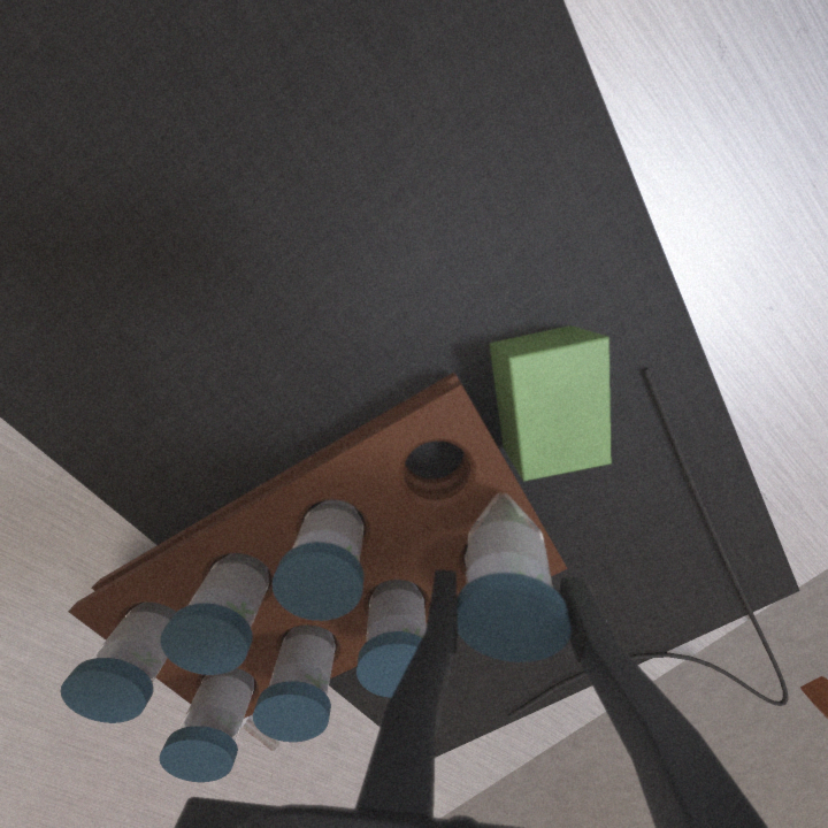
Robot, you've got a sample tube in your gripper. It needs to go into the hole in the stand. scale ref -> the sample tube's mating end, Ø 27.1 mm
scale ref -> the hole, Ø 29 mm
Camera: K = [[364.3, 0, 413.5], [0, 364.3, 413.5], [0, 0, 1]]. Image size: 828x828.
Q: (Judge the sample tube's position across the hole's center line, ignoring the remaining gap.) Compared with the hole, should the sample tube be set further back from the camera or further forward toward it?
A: Further forward

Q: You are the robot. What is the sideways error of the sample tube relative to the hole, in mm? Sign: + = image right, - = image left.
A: +23 mm

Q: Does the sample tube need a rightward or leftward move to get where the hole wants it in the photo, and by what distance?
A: Leftward, 23 mm

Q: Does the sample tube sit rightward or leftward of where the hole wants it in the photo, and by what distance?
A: Rightward, 23 mm

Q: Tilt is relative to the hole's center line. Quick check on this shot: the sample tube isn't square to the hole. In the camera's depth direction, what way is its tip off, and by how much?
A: Toward the camera, 2°

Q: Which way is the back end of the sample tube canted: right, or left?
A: It's canted left.

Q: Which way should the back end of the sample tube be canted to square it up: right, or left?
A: It should be canted right.
